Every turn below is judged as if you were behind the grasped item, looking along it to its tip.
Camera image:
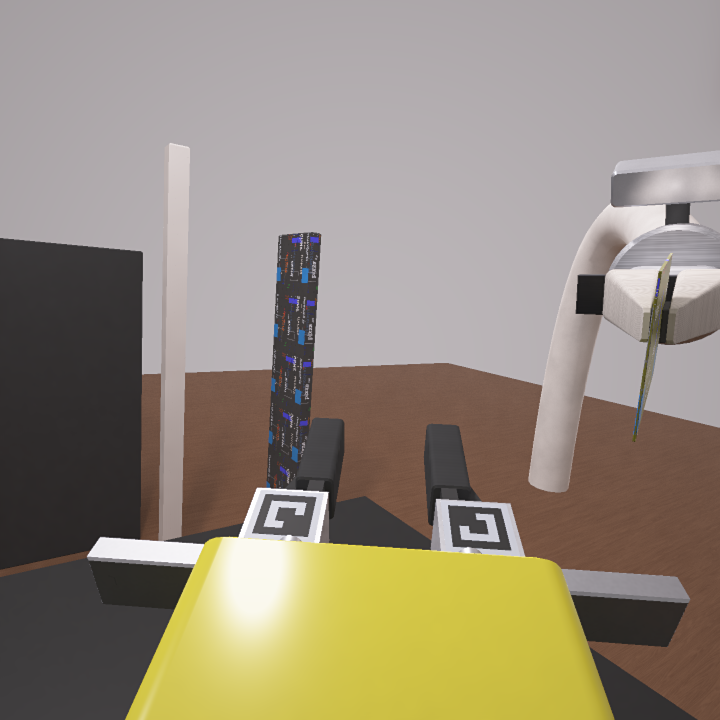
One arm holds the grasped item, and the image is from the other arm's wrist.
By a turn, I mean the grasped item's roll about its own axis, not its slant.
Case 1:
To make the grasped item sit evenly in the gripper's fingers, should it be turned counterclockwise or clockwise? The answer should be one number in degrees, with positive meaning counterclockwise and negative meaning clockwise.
-3

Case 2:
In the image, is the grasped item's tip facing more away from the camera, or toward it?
toward
